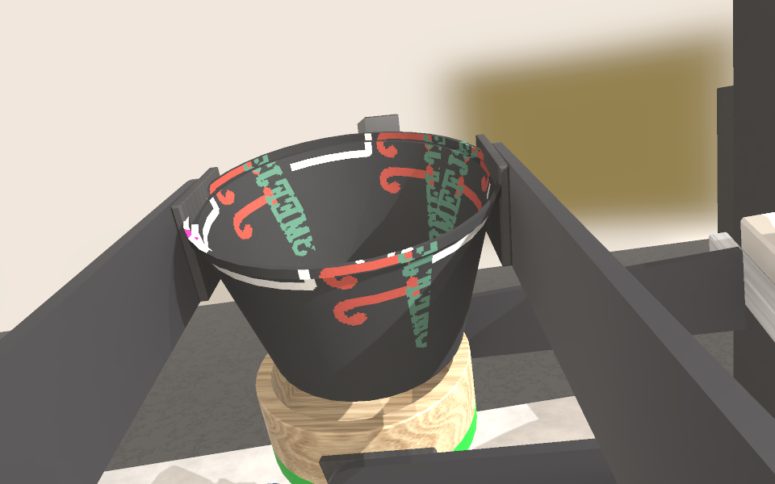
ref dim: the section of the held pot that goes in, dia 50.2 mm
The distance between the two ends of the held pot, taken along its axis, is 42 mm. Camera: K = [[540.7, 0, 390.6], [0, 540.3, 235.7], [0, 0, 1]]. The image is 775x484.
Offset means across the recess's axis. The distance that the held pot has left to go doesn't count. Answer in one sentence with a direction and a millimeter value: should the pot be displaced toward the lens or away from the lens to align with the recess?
It should be displaced 9 mm away from the lens.
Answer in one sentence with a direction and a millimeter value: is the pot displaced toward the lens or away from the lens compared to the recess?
It is displaced 9 mm toward the lens.
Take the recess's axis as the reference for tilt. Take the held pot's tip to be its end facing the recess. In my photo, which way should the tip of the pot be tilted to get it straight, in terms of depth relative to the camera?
Toward the camera
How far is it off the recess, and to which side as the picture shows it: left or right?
3 mm to the right
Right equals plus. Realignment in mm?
-3 mm
